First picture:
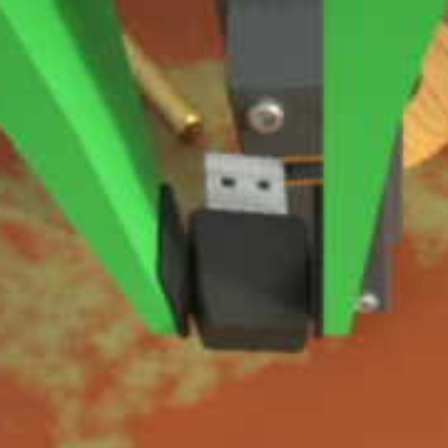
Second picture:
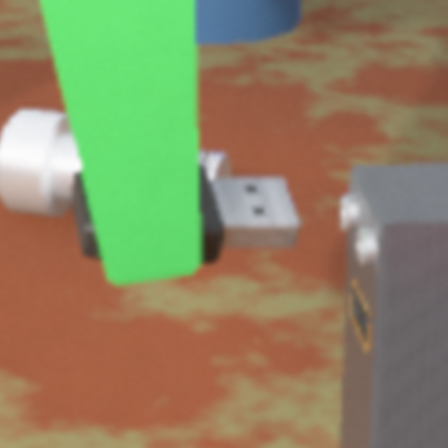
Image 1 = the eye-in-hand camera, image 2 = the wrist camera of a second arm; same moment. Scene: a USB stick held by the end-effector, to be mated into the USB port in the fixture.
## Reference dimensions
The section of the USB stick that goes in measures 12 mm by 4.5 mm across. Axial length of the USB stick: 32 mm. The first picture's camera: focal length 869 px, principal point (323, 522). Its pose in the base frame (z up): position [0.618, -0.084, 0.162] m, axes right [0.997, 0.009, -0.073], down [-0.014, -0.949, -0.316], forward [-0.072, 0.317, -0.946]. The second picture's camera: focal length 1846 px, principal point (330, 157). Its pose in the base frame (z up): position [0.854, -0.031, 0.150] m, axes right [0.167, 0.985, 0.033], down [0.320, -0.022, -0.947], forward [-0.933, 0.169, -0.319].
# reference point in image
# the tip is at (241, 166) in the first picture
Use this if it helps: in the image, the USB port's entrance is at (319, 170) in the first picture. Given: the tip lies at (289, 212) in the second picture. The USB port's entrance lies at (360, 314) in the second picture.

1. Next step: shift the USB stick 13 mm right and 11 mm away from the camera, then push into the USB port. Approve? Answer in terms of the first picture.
Not yet. Tilt the USB stick's tail end 6 degrees left and 5 degrees away from the camera, pivoting on its tip. Roll it 16 degrees counterclockwise, as seen from its tail end. Then make that move, and slide it straight in.

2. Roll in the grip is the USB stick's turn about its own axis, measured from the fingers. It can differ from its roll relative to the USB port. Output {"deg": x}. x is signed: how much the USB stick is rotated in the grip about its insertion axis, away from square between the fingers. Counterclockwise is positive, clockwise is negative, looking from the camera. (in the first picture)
{"deg": -12}

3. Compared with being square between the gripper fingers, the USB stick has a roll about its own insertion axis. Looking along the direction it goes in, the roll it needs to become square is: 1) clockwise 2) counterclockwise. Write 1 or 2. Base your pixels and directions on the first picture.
2
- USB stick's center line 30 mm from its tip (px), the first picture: (254, 328)
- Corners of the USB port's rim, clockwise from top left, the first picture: (281, 161), (355, 158), (356, 178), (285, 181)
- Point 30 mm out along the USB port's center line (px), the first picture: (317, 325)
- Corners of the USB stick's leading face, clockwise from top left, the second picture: (283, 176), (300, 224), (295, 248), (278, 200)
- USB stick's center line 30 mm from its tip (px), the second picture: (91, 213)
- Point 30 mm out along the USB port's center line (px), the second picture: (156, 322)
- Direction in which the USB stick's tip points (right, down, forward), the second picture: [0.96, 0.00, 0.29]
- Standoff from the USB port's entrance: 9 mm
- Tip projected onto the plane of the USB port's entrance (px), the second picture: (350, 210)
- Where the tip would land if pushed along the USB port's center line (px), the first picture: (244, 117)
